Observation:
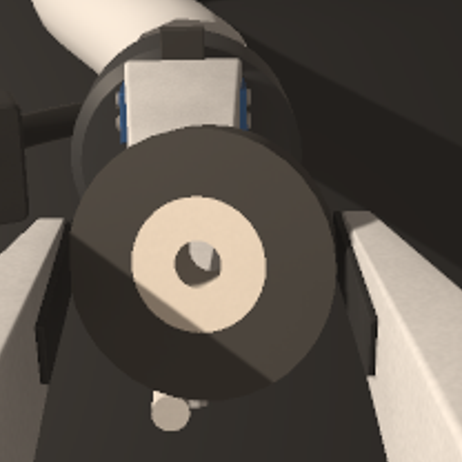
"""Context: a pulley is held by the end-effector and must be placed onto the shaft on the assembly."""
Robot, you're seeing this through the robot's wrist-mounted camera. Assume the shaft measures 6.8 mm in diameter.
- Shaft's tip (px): (170, 413)

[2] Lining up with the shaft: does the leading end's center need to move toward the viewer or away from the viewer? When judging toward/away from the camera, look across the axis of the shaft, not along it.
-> Away

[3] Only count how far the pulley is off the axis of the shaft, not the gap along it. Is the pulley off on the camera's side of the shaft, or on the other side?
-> the camera's side
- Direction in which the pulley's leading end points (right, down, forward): [0.18, 0.00, 0.98]

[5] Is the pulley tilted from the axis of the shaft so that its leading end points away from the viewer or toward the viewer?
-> Away
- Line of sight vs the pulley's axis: 15 degrees

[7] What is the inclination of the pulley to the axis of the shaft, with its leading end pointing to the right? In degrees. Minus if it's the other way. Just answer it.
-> 11

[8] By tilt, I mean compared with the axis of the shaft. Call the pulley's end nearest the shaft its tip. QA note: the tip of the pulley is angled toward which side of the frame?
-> Right
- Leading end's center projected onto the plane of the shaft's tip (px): (210, 238)
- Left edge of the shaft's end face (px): (151, 413)
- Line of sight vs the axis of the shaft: 30 degrees
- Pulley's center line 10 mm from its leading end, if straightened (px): (212, 270)
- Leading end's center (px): (211, 248)
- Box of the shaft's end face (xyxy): [151, 395, 189, 431]
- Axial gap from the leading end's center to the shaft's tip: 0.52 cm
